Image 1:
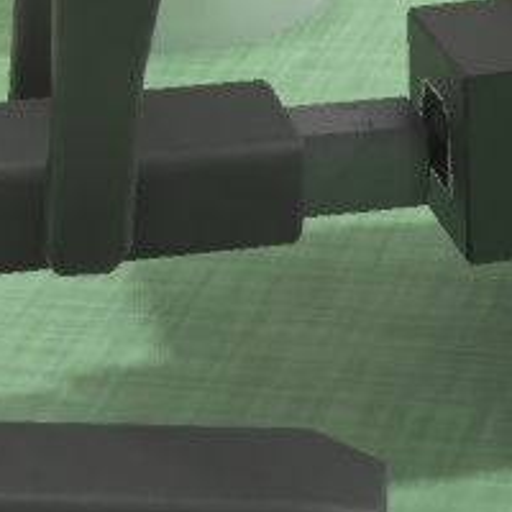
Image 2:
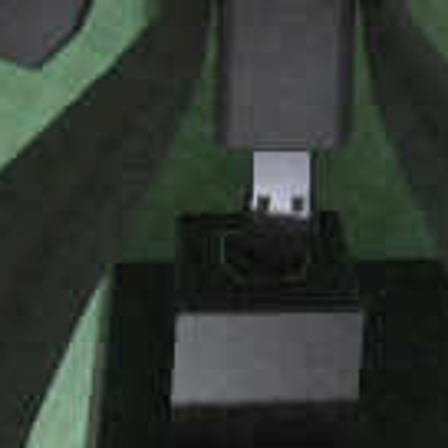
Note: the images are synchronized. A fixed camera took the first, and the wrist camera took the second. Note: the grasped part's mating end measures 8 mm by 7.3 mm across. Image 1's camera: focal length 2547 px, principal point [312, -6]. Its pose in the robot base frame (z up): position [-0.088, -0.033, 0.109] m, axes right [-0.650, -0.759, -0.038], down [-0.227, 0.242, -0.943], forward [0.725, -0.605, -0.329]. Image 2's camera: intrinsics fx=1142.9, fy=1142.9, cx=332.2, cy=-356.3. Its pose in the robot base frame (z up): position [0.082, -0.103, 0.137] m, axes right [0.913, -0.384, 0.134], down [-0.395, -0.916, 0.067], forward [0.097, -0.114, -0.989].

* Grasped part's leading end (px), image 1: [416, 147]
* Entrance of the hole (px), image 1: [435, 133]
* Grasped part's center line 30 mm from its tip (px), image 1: [77, 179]
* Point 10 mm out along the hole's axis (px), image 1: [323, 148]
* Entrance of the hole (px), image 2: [265, 256]
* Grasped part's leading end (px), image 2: [279, 233]
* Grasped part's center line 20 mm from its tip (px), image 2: [285, 52]
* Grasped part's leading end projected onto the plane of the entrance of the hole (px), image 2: [278, 246]
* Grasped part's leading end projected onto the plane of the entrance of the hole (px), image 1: [431, 145]
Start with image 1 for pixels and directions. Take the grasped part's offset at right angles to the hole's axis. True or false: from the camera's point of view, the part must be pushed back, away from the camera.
False
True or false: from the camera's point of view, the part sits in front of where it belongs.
False
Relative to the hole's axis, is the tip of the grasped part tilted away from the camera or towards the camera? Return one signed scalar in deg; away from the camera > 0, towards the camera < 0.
4
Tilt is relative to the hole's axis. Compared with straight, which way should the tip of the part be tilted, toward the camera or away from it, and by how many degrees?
Toward the camera, 4°
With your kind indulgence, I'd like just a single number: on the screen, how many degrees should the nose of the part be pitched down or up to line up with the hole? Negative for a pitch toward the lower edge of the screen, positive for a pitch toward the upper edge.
+2°
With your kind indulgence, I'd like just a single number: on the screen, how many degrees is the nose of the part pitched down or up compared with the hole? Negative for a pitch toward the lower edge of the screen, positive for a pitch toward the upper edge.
-2°
